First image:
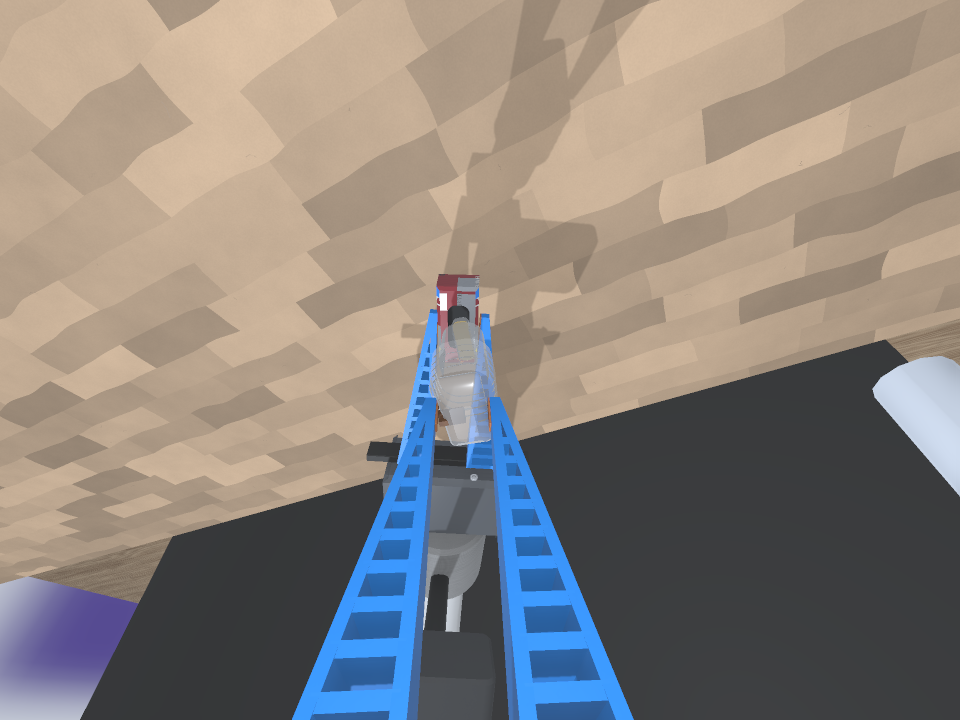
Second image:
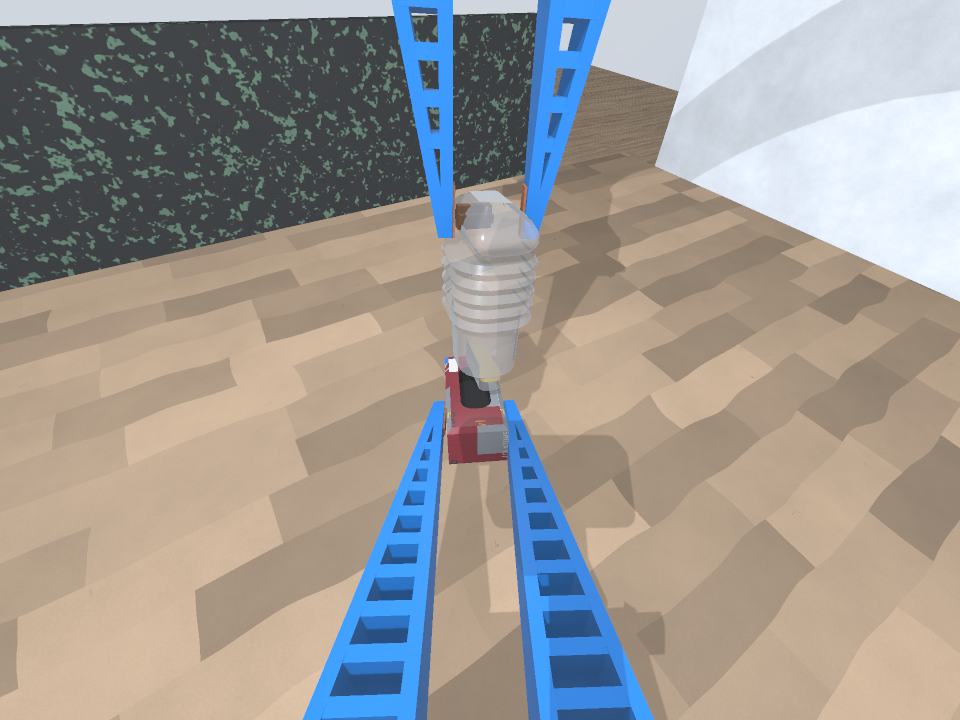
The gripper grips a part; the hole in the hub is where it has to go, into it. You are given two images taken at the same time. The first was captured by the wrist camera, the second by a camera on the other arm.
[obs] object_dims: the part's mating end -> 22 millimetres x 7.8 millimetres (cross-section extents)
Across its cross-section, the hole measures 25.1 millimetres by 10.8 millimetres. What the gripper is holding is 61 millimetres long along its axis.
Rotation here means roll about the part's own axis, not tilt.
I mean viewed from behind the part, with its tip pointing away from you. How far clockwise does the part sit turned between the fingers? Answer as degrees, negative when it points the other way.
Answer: -12
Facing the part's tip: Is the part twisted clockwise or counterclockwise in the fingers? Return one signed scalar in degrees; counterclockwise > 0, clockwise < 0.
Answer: -12
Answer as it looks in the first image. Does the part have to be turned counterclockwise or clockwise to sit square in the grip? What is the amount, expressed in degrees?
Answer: Clockwise, 12°
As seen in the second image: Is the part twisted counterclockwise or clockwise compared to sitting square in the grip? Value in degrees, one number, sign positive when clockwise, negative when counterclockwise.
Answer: -12
